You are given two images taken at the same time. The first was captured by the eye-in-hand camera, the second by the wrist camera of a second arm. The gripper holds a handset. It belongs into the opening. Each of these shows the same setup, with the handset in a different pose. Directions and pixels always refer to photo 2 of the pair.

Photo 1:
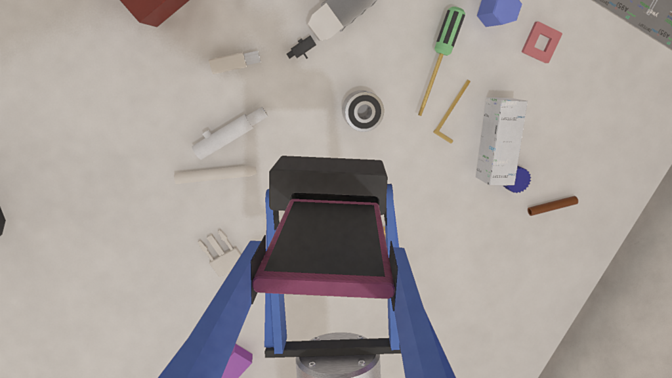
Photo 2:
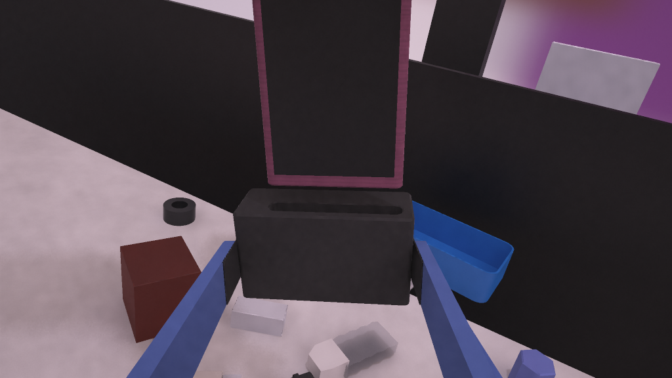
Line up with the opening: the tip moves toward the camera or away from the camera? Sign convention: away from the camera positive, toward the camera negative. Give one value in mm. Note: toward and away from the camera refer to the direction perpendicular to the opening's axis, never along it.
0
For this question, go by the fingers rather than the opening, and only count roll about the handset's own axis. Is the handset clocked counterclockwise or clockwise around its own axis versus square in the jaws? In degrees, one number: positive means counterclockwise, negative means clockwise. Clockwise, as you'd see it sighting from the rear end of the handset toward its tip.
0
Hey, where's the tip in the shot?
[334, 184]
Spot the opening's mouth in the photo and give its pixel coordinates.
[335, 207]

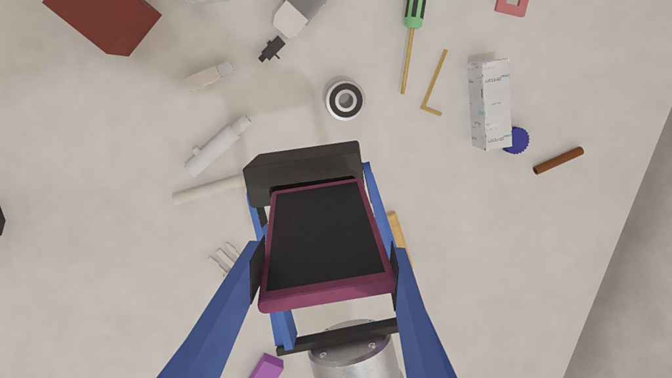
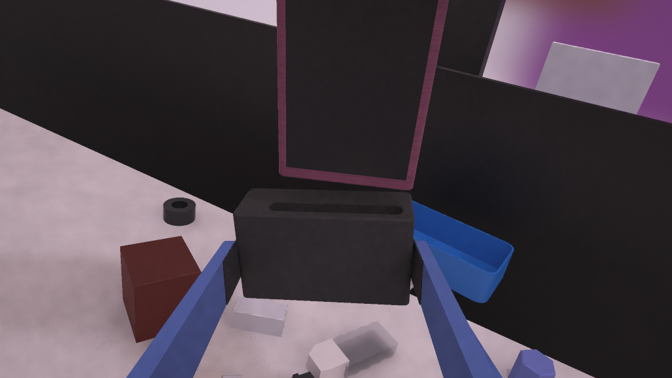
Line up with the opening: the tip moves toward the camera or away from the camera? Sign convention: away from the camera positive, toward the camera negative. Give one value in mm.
-1
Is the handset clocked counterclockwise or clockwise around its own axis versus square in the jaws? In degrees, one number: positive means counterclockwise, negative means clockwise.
9
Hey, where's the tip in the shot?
[345, 179]
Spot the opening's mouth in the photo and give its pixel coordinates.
[335, 207]

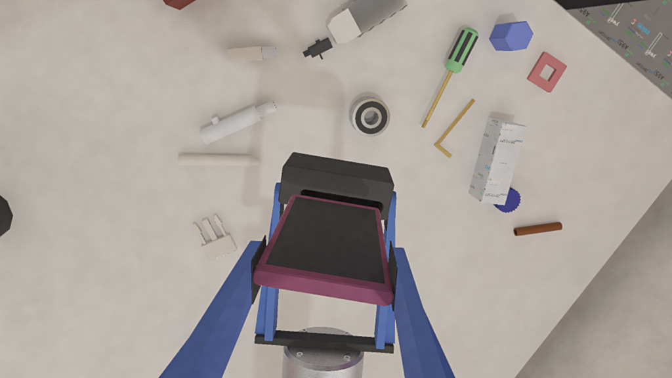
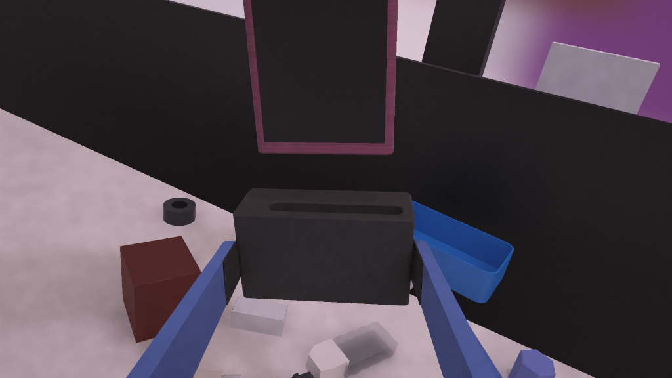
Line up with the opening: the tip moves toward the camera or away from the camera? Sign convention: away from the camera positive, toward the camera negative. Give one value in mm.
-4
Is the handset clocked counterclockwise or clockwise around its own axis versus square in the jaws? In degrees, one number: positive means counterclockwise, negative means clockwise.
-7
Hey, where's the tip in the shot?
[325, 151]
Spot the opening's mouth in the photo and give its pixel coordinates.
[335, 207]

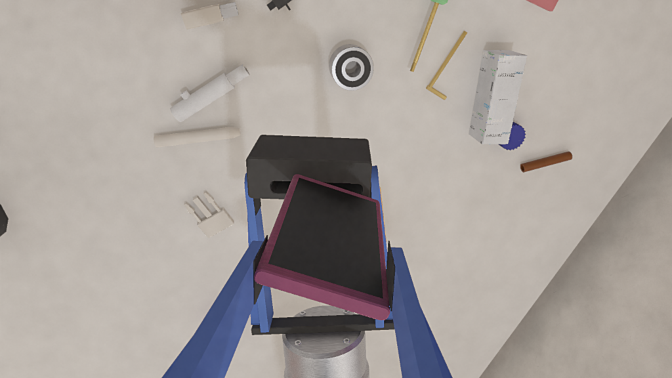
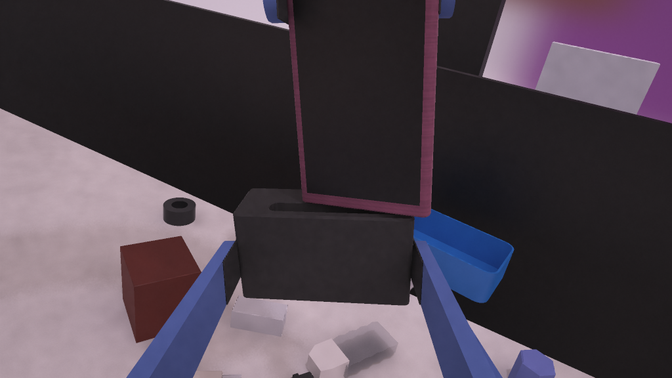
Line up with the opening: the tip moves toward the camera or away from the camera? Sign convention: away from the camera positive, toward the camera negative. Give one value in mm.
2
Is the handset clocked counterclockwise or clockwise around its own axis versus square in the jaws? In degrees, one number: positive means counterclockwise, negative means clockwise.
-17
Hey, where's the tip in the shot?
[363, 206]
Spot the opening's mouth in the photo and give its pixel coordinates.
[335, 207]
